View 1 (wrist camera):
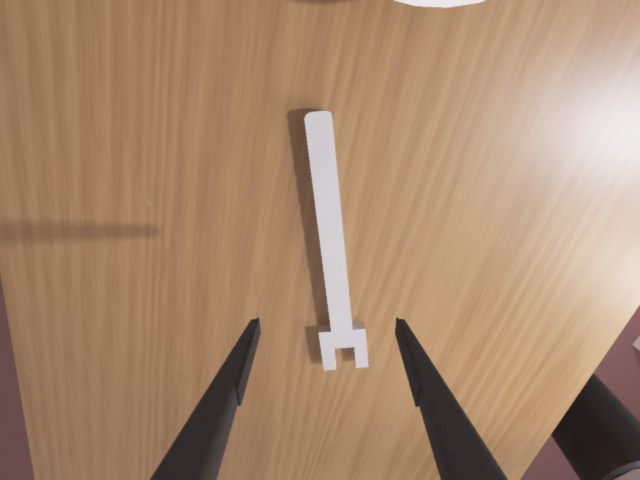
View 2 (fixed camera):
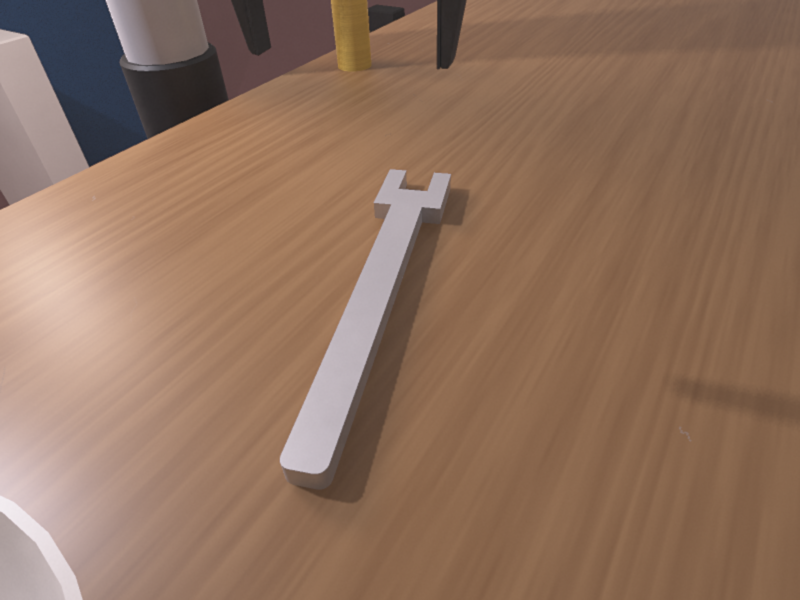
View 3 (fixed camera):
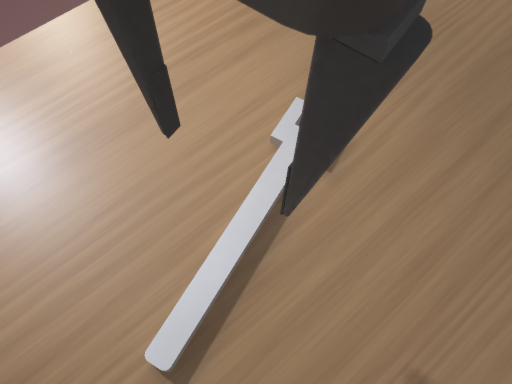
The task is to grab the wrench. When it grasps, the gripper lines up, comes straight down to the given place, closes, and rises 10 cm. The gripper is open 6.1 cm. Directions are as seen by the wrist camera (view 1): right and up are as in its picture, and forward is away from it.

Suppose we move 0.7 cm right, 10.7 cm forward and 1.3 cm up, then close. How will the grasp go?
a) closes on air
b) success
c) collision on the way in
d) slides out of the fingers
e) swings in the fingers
a
